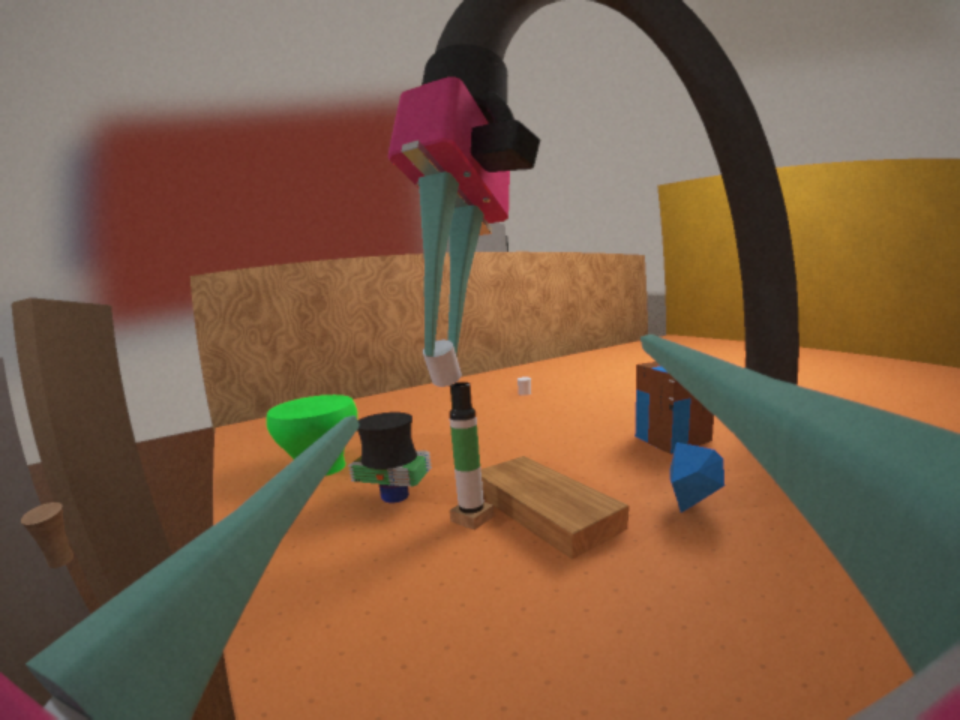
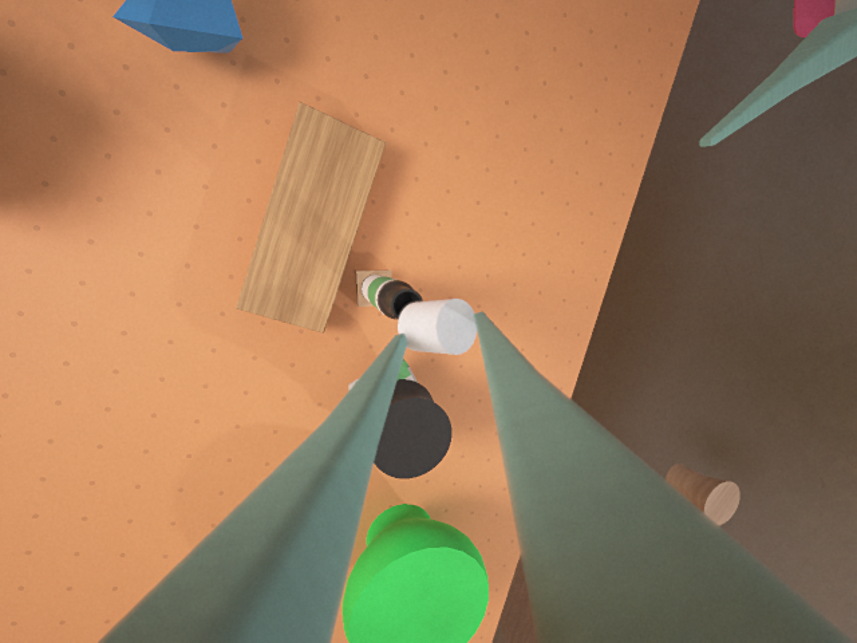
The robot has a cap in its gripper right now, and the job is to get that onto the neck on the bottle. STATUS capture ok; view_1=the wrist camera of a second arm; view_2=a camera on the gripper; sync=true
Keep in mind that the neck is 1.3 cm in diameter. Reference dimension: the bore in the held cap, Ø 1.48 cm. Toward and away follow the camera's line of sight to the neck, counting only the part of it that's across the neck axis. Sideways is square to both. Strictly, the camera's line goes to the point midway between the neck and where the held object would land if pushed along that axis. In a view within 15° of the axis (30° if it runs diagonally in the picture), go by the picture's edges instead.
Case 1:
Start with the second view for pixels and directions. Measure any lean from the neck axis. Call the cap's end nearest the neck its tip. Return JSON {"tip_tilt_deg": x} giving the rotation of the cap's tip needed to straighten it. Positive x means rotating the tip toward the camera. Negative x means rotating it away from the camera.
{"tip_tilt_deg": -15}
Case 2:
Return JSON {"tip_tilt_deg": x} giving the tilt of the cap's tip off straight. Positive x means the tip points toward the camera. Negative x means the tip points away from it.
{"tip_tilt_deg": 15}
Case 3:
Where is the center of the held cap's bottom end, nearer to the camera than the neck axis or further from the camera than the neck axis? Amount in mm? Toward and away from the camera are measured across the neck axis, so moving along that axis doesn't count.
6.9 mm further
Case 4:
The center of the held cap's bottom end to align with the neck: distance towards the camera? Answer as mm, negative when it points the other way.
6.9
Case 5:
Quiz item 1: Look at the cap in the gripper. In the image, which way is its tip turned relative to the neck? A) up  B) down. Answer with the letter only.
B
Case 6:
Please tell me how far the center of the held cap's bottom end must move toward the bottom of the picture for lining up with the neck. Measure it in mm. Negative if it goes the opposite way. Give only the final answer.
-4.9
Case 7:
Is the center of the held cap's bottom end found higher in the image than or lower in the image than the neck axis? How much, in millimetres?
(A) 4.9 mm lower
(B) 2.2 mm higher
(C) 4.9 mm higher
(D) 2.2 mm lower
A
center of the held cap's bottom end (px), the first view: (446, 378)
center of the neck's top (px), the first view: (459, 384)
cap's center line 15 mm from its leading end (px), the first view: (440, 358)
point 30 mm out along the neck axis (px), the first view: (455, 335)
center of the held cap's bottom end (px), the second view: (417, 326)
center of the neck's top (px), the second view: (407, 305)
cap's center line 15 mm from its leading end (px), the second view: (443, 326)
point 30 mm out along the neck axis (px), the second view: (429, 316)
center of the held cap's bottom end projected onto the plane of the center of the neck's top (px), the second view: (415, 324)
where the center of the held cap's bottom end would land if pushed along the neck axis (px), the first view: (447, 384)
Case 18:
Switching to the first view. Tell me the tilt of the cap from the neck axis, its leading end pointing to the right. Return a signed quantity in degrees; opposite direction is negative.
10
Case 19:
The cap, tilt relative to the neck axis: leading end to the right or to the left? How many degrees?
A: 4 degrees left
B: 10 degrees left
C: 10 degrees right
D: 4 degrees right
C
